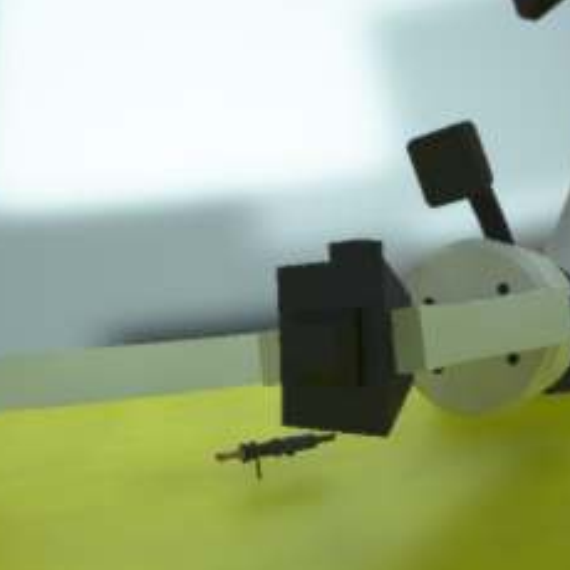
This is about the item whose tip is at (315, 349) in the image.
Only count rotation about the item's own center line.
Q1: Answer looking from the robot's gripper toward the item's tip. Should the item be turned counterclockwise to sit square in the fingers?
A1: No
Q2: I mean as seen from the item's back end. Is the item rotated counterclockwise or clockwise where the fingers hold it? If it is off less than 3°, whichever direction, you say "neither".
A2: Counterclockwise
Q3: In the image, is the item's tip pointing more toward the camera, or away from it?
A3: Toward
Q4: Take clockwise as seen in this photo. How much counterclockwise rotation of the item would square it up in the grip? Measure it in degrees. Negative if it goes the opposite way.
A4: 6
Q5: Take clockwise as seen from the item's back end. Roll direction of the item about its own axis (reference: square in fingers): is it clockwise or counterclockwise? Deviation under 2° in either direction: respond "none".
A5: Counterclockwise
